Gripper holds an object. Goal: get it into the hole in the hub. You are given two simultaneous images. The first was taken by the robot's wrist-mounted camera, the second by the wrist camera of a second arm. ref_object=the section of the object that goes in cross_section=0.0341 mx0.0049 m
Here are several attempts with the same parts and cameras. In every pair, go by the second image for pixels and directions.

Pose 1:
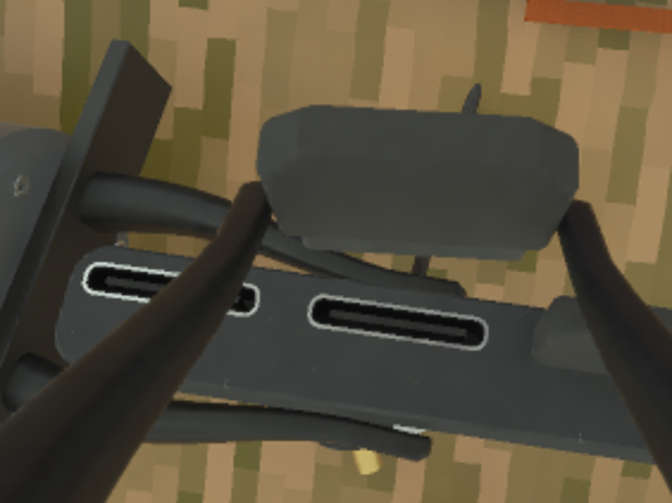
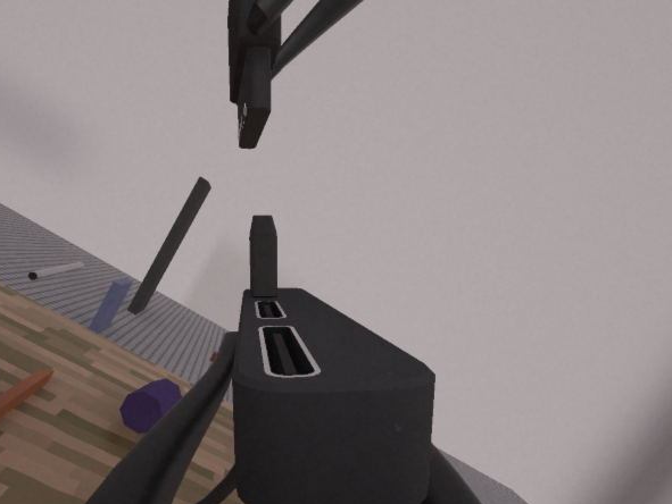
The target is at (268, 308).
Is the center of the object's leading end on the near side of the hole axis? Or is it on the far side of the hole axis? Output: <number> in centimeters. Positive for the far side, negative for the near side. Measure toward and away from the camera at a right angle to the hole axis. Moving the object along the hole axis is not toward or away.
0.18
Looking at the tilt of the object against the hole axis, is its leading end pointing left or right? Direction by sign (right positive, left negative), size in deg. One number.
0
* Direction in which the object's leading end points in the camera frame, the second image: [0.01, 0.98, 0.20]
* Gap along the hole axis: 4.34 cm

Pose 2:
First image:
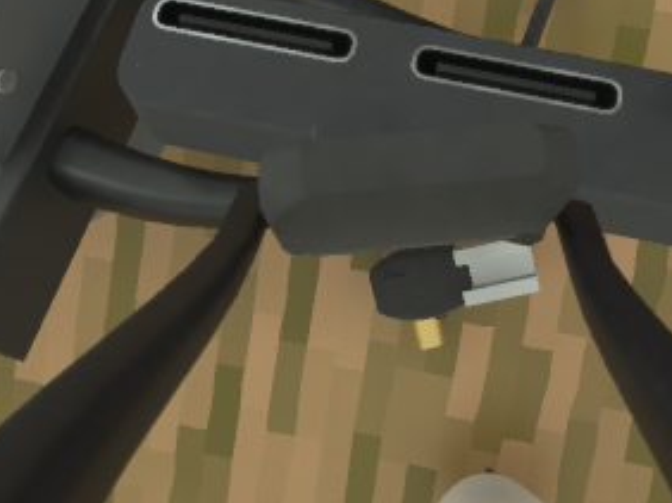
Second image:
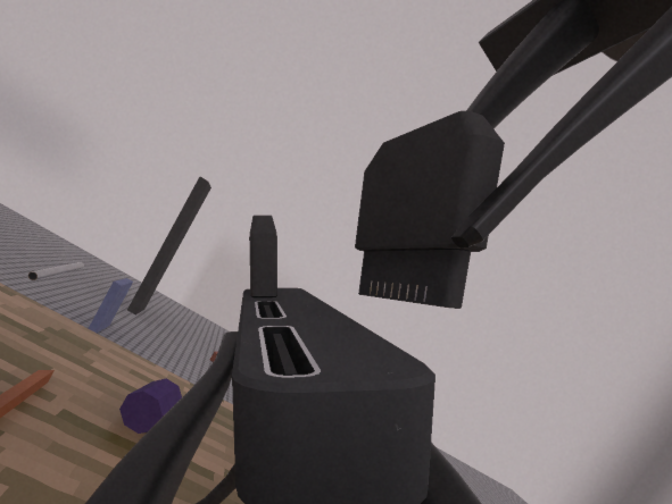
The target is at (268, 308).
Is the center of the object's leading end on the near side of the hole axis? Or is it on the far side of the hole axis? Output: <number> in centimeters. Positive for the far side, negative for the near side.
-0.51
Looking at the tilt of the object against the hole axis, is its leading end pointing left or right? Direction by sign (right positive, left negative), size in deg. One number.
-6
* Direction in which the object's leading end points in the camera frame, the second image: [-0.10, 0.98, 0.15]
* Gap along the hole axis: 0.27 cm
